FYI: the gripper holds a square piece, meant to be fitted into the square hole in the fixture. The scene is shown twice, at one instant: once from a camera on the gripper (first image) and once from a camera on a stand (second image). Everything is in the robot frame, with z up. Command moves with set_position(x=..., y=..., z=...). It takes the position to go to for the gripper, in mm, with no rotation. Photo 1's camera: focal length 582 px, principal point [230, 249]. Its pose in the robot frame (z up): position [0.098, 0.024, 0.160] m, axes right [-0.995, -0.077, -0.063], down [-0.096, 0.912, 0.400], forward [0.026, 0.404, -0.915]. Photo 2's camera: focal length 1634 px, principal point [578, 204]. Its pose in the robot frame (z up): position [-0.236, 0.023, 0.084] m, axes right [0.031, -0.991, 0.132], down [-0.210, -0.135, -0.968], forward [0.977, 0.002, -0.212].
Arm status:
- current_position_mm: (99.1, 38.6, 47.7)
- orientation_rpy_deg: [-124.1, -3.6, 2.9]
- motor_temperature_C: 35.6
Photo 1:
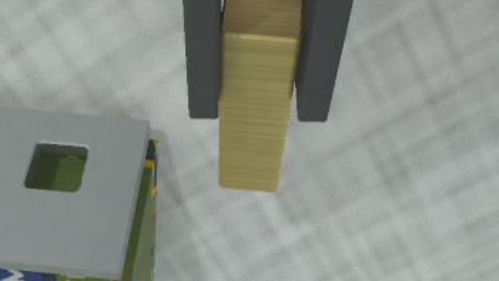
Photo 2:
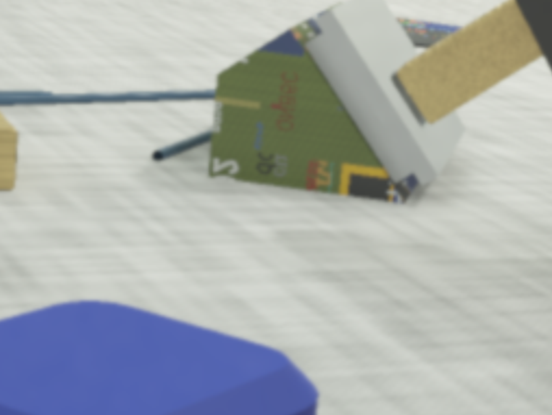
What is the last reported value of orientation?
[-124.1, -3.6, 2.9]
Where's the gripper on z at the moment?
47.7 mm
